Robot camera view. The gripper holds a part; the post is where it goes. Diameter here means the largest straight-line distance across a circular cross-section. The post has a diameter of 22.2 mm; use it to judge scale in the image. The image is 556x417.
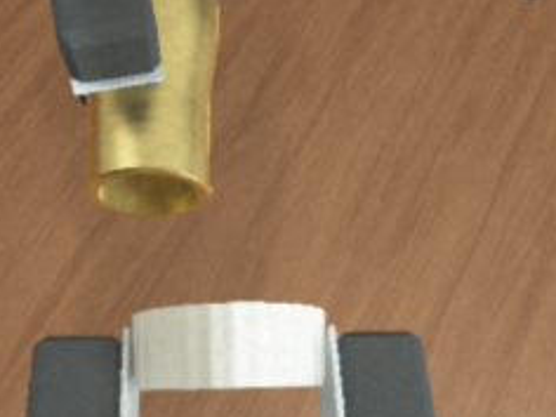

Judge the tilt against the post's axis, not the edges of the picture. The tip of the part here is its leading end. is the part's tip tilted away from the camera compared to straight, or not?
no
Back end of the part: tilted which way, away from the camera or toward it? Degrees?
Away from the camera, 7.3°
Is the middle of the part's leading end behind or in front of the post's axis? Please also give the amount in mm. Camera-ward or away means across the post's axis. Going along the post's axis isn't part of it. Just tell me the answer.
18 mm in front
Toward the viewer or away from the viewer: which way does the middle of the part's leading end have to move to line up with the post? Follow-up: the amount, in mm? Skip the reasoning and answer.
18 mm away
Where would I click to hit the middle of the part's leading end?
x=227, y=315
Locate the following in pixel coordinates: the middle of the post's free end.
x=149, y=196
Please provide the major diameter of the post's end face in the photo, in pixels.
117
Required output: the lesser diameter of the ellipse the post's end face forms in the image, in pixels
48
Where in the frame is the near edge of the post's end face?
x=146, y=170
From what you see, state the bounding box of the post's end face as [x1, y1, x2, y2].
[90, 170, 207, 218]
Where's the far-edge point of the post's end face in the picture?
x=152, y=218
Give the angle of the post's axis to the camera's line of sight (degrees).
66.7
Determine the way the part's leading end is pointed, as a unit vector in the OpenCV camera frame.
[-0.03, -1.00, 0.03]
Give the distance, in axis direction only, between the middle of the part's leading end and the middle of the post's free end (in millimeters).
27
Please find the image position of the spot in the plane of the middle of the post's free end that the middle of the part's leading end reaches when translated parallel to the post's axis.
x=224, y=151
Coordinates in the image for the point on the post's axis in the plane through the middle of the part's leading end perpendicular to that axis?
x=149, y=339
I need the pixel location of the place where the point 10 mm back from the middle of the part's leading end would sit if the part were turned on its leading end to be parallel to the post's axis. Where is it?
x=229, y=380
